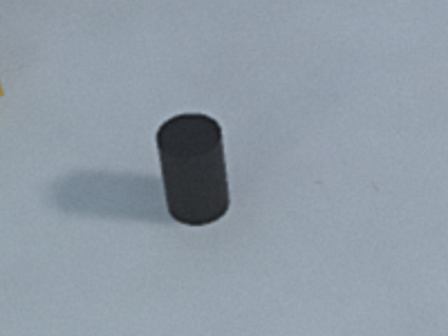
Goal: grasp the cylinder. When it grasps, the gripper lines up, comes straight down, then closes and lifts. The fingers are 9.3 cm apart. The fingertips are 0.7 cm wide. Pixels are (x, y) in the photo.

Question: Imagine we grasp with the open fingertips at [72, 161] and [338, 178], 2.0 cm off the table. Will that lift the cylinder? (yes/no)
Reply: yes
